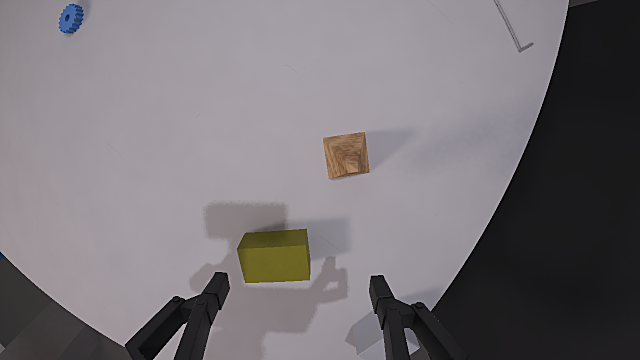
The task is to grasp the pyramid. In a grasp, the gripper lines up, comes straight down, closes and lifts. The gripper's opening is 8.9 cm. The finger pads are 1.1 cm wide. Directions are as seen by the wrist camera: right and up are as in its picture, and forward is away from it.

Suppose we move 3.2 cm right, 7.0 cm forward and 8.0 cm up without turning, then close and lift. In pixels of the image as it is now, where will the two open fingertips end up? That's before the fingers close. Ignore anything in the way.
(289, 161) and (393, 162)

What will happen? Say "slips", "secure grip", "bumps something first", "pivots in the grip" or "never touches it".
secure grip
